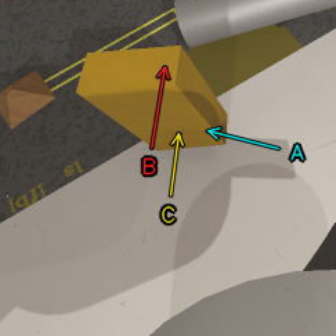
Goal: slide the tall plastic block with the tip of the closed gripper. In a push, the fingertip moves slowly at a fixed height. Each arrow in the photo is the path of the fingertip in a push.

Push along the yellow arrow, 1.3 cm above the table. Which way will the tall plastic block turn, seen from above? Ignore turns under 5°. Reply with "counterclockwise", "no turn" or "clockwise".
clockwise
